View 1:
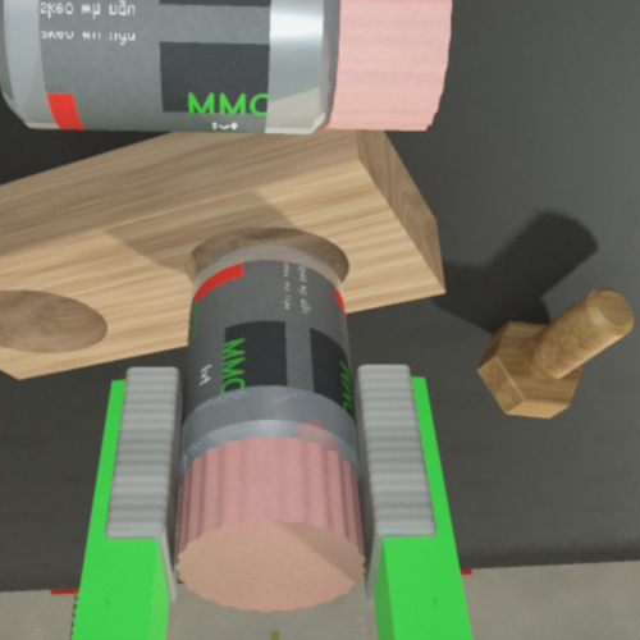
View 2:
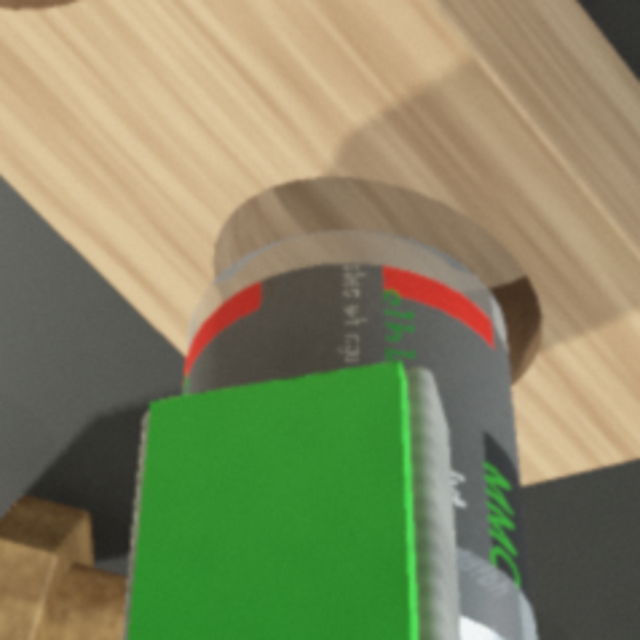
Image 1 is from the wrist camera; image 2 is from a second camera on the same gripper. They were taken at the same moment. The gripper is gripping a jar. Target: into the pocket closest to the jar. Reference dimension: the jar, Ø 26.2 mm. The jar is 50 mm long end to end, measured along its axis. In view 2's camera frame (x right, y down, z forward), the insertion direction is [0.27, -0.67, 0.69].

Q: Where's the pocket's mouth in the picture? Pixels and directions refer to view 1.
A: [267, 270]

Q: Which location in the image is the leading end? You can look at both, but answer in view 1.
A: [267, 290]

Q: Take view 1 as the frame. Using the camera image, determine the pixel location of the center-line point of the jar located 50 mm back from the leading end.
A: [270, 568]

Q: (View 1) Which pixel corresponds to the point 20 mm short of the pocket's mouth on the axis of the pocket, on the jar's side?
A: [267, 378]

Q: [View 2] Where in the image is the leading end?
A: [346, 327]

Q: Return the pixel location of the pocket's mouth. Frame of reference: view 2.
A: [374, 300]

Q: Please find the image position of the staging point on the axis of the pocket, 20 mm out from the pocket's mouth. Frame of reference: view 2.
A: [309, 491]

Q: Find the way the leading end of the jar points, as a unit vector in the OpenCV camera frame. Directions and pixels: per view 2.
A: [0.00, -0.66, 0.76]

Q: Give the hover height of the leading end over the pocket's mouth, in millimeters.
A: 3.2 mm

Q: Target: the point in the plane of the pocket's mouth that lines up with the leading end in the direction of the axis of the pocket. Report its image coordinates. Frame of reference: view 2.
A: [356, 299]

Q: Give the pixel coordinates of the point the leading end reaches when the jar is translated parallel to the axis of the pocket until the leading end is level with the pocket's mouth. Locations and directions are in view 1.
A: [267, 274]

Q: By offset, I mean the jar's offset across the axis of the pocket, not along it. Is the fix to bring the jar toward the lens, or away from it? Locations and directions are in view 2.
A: Toward the lens, 0.7 mm.

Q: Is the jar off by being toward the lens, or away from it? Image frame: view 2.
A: Away from the lens, 0.7 mm.

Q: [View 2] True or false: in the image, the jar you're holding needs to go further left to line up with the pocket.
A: False

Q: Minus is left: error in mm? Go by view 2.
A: -1.5 mm

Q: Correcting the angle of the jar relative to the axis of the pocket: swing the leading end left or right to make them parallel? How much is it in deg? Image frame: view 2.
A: right, 14°

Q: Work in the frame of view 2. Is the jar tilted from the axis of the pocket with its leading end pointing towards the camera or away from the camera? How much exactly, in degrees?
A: away, 7°

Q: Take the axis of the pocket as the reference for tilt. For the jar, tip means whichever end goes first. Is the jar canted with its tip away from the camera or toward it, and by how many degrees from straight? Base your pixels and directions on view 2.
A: Tip away from the camera, 7°
